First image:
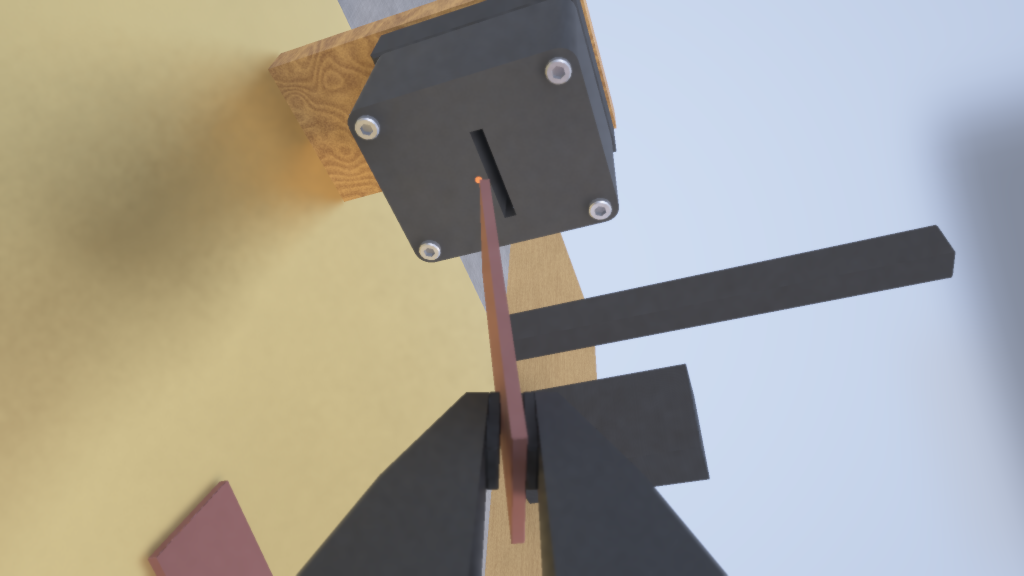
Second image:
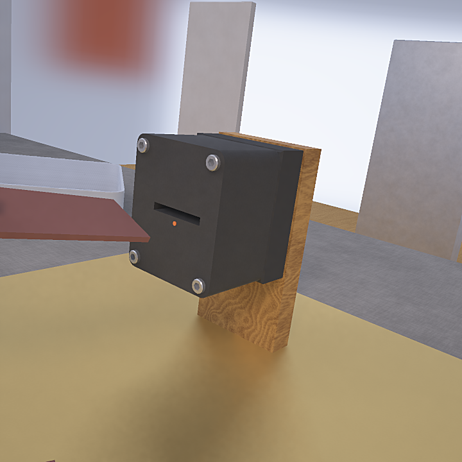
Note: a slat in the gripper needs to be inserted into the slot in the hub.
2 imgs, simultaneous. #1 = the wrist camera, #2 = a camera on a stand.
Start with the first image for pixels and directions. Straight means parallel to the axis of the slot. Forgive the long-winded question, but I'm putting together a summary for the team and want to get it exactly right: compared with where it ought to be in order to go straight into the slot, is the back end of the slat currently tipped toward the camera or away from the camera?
Toward
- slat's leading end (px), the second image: (130, 220)
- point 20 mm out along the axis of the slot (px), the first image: (488, 214)
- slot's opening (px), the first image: (494, 175)
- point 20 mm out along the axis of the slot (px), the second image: (141, 217)
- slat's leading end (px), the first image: (485, 227)
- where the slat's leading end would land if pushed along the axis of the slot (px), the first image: (493, 175)

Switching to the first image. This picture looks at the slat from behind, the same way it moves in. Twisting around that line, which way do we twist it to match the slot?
Counterclockwise.

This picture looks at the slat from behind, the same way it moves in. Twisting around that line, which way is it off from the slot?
Clockwise.
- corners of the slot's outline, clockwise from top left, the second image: (154, 201), (200, 217), (199, 225), (153, 209)

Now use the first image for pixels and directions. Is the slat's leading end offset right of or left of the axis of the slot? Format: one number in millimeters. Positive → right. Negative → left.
-0.3
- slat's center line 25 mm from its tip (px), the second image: (78, 216)
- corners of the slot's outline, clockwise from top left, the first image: (469, 132), (482, 128), (516, 215), (504, 218)
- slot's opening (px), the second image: (176, 213)
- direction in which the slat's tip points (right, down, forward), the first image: [-0.10, -0.60, 0.79]

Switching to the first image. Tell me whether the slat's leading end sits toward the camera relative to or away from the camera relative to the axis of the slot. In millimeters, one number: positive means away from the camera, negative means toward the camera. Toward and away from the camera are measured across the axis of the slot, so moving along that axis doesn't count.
0.2
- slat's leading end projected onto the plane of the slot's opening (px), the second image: (176, 214)

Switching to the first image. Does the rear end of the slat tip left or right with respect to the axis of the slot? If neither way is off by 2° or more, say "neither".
right

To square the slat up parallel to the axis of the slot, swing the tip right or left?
right
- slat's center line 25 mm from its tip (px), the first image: (492, 285)
